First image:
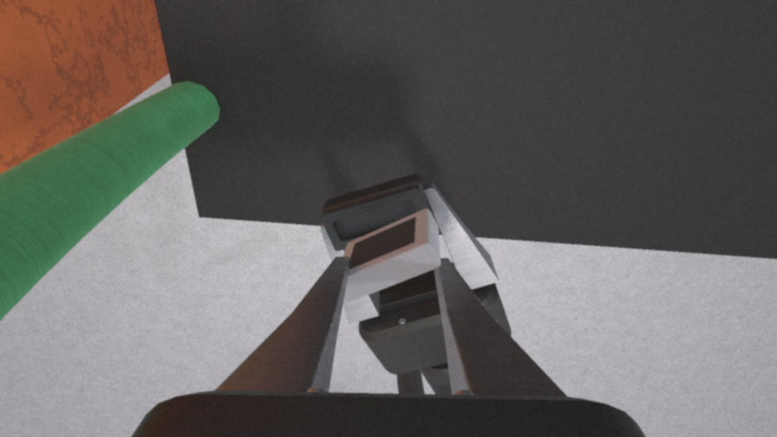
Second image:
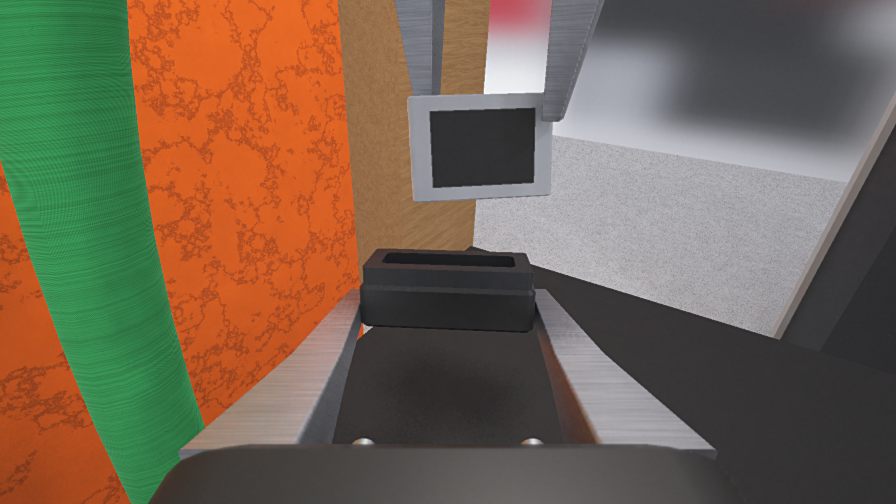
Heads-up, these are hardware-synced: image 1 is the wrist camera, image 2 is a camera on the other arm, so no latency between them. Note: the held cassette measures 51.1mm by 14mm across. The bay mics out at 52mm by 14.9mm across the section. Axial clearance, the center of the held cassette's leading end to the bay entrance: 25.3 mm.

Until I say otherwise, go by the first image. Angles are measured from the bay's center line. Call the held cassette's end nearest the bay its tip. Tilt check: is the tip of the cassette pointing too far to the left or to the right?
right

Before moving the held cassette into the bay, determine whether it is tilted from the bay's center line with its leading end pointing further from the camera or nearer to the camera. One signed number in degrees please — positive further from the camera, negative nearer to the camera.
-1

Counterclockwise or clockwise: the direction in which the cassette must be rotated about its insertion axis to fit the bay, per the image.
clockwise

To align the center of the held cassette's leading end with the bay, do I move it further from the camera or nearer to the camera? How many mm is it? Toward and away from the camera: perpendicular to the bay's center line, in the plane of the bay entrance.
further, 5 mm

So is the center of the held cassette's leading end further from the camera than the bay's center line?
no

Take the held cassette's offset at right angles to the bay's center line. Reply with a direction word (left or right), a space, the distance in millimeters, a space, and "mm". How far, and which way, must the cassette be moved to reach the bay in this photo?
left 11 mm

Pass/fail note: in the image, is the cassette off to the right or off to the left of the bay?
Off to the right

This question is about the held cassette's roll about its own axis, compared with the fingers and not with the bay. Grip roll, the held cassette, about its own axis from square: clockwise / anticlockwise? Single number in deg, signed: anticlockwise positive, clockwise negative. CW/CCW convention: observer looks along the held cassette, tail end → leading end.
+29
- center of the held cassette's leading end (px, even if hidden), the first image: [391, 236]
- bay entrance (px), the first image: [375, 221]
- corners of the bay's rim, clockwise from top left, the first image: [331, 222], [412, 199], [419, 220], [340, 242]
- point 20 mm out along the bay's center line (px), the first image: [372, 237]
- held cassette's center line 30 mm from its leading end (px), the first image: [386, 267]
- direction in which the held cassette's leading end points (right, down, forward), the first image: [0.09, -0.45, 0.89]
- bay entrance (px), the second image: [448, 259]
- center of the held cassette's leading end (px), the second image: [480, 196]
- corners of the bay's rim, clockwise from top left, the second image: [388, 252], [513, 256], [516, 267], [380, 263]
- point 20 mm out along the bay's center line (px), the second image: [449, 209]
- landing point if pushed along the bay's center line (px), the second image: [478, 260]
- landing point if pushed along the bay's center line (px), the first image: [393, 215]
